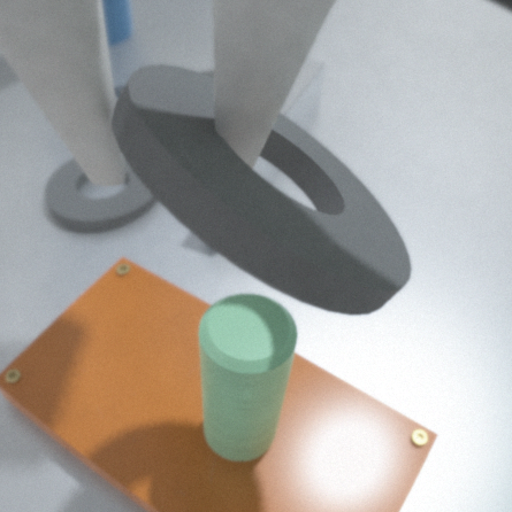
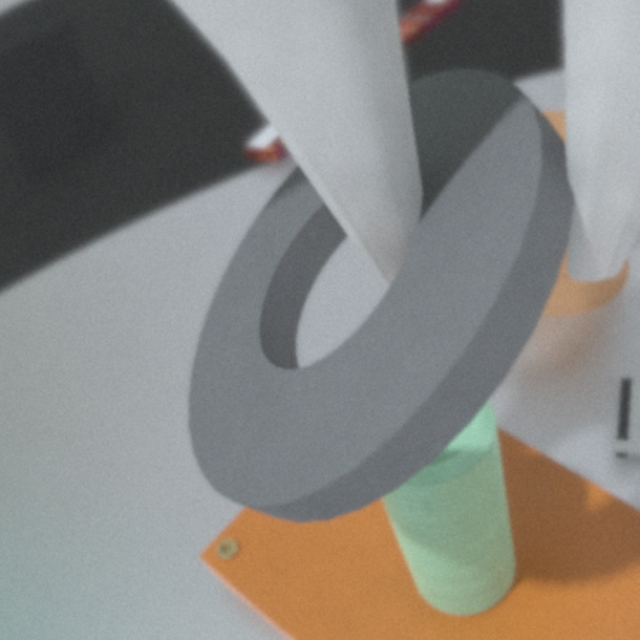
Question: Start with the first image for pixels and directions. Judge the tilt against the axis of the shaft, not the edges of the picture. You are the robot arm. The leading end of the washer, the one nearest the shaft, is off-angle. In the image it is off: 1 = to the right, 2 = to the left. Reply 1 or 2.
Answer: 2
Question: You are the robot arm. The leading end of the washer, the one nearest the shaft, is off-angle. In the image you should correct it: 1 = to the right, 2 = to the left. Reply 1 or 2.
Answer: 1
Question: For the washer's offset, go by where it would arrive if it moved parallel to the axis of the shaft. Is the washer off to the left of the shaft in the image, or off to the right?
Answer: It's off to the right.
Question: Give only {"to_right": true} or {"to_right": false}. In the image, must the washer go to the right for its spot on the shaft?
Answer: {"to_right": false}
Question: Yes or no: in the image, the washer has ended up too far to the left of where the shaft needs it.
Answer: No
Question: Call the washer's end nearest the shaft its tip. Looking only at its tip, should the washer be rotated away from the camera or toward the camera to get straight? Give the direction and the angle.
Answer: Away from the camera, 14°
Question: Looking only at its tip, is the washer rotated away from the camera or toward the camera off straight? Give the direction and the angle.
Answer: Toward the camera, 14°
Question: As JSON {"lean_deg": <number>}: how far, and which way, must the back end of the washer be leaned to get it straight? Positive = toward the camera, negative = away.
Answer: {"lean_deg": 14}
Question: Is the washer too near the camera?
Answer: No
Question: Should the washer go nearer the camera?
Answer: Yes
